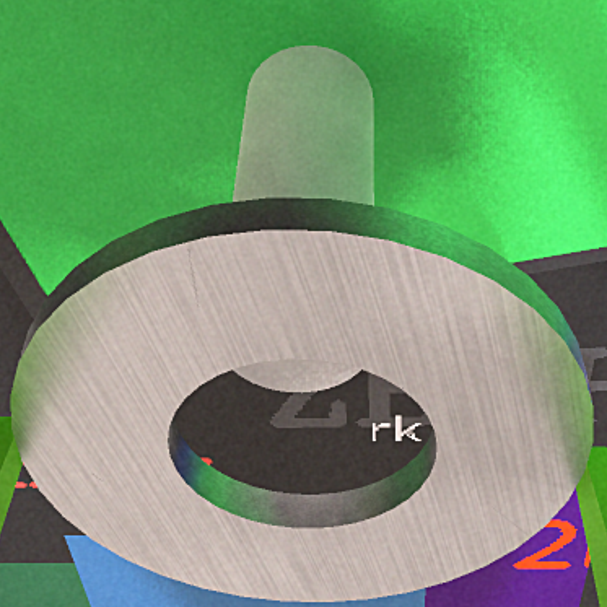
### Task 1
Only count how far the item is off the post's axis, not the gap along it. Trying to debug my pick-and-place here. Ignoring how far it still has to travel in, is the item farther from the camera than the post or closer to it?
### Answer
Farther
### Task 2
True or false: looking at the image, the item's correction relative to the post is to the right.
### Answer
False
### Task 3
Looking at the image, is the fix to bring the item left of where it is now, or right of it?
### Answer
The fix is to bring it left.
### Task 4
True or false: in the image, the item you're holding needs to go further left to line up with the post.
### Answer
True
